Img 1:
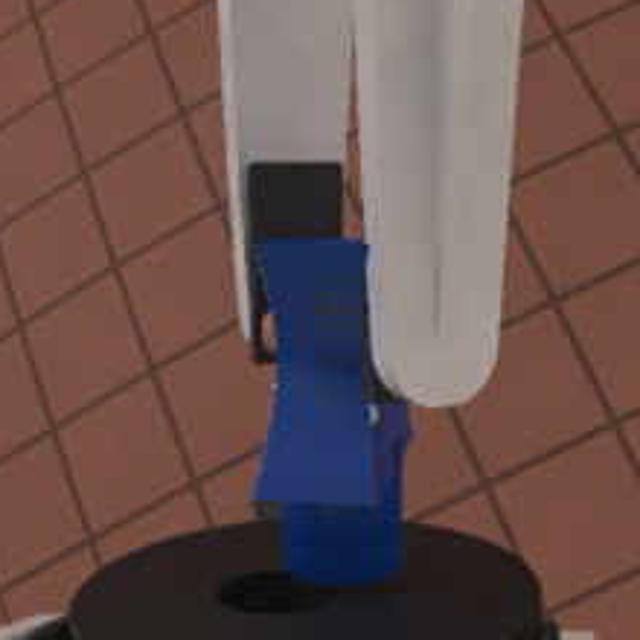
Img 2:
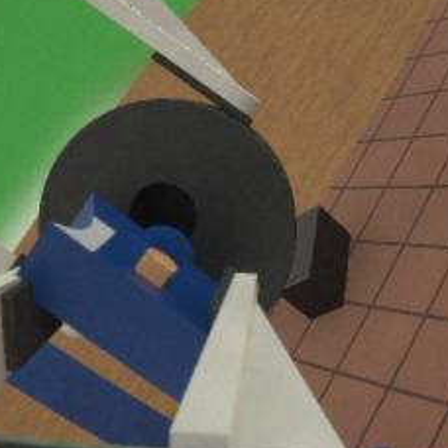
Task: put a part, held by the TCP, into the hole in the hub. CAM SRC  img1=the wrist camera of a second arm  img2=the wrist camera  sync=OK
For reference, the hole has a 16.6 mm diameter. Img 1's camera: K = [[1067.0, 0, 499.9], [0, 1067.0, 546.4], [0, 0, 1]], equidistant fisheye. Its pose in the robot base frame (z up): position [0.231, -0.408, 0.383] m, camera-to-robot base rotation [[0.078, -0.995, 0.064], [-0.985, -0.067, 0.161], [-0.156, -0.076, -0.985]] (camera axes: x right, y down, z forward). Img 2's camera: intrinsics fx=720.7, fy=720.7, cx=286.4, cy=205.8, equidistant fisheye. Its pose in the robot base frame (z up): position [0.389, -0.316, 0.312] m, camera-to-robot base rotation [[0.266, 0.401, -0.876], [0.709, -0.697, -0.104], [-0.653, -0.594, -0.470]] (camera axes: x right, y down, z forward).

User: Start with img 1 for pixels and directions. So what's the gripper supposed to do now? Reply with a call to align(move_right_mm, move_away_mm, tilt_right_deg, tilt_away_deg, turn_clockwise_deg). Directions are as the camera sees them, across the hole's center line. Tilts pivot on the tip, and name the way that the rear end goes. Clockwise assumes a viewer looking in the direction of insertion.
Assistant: align(-8.7, -3.8, -2, -1, 0)
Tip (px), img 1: (342, 566)
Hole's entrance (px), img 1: (279, 589)
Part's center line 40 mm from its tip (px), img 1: (347, 270)
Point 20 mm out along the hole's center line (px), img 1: (271, 443)
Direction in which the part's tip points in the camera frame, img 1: [-0.05, 0.95, 0.30]
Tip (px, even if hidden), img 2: (162, 257)
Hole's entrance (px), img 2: (162, 217)
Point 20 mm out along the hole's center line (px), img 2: (146, 232)
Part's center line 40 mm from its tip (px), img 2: (125, 312)
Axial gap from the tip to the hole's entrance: 1.5 mm
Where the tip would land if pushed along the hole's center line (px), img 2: (163, 256)
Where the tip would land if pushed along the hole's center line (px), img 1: (342, 577)
